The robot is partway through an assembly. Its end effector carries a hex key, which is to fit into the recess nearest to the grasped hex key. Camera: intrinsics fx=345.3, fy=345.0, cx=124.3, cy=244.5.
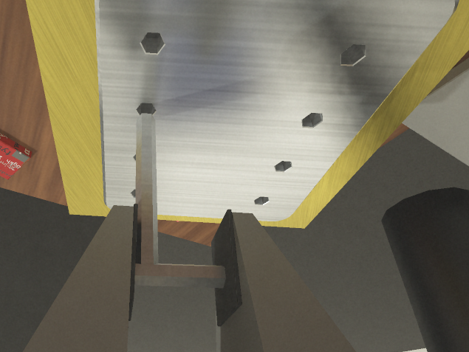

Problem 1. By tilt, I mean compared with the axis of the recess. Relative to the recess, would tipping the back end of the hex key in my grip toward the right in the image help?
No
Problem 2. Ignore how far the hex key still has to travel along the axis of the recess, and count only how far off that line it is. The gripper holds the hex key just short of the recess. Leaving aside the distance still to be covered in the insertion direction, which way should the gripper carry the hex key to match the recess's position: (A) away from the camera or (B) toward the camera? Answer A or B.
B
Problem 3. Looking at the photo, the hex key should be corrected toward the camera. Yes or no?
Yes
